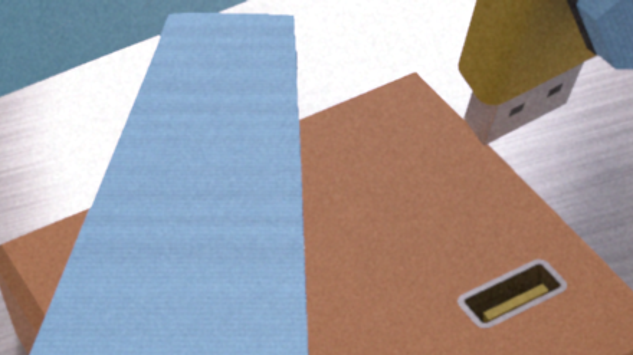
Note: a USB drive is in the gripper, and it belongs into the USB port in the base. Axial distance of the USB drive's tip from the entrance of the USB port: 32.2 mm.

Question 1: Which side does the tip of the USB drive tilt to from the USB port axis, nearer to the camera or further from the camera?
Further
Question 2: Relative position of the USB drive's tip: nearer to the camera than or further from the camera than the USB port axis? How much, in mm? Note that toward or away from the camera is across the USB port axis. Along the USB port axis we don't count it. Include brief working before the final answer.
Tip at (515, 110), USB port at (512, 293)
Gap along the axis ≈ 32.2 mm
Pushed straight in, it lands at (506, 297)
Its miss has a component of 3.9 px nearer to the camera
Scale that way ≈ 5.52 px/mm
Offset = 3.9 / 5.52 = 0.7 mm
=> Nearer, 0.7 mm
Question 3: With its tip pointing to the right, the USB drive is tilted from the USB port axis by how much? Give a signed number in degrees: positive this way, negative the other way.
-10
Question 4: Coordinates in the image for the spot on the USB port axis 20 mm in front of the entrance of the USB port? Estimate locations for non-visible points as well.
(517, 183)
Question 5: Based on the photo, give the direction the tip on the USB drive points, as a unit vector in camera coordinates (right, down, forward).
[-0.11, 0.34, 0.93]
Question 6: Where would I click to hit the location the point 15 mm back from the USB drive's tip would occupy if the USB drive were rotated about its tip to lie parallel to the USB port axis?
(519, 4)
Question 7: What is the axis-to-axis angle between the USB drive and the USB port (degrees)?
21°
